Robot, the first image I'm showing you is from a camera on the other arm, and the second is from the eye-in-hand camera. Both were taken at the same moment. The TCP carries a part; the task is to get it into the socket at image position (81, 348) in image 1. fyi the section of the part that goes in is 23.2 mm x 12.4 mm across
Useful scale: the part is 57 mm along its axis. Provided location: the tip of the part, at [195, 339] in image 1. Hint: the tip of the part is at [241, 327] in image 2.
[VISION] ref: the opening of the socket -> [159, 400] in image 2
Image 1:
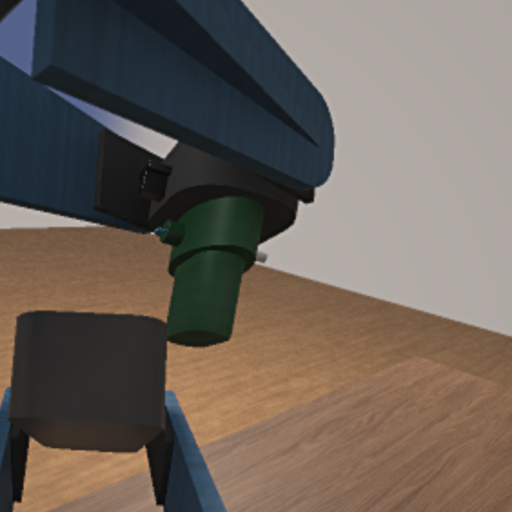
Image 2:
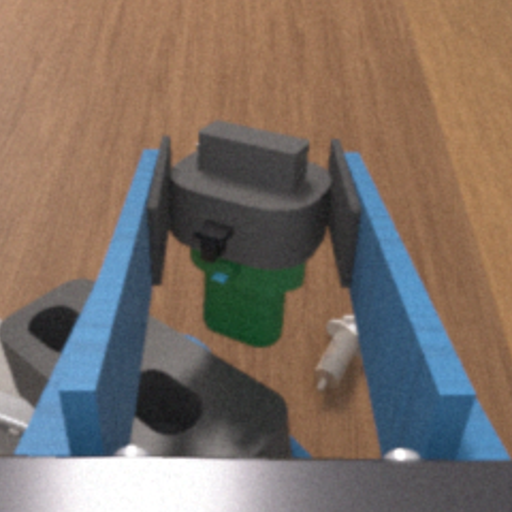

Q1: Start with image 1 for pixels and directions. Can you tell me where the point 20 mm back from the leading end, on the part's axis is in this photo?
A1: [208, 264]

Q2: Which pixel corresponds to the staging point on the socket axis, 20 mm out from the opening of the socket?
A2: [85, 276]

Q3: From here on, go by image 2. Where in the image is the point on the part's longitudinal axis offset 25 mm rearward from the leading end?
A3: [246, 249]

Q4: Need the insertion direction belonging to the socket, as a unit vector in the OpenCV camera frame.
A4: [0.11, 0.90, 0.41]

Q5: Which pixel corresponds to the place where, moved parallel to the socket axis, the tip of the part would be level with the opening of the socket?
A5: [243, 336]

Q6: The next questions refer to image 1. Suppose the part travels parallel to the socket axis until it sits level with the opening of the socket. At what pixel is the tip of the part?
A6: [195, 352]

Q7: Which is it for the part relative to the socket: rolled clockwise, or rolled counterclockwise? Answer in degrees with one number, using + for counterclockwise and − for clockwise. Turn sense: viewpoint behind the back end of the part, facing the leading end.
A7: 16

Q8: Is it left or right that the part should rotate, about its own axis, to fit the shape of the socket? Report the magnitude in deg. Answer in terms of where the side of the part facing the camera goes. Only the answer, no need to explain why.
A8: 16° left

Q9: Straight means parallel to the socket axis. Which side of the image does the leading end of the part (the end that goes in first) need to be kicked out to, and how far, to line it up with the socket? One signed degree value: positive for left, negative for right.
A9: -8°

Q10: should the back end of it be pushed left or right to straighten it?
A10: left

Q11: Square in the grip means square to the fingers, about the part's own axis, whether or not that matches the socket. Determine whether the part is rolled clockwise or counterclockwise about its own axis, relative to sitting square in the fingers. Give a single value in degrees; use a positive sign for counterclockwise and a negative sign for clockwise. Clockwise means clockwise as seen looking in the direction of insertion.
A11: -27

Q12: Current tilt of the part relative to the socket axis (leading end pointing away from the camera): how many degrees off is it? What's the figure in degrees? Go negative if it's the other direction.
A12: 4

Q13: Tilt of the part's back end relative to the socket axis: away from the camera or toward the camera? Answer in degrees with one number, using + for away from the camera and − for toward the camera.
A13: -4

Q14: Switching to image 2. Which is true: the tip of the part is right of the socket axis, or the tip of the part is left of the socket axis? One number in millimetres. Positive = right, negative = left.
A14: 24

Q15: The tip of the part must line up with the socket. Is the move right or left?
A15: left
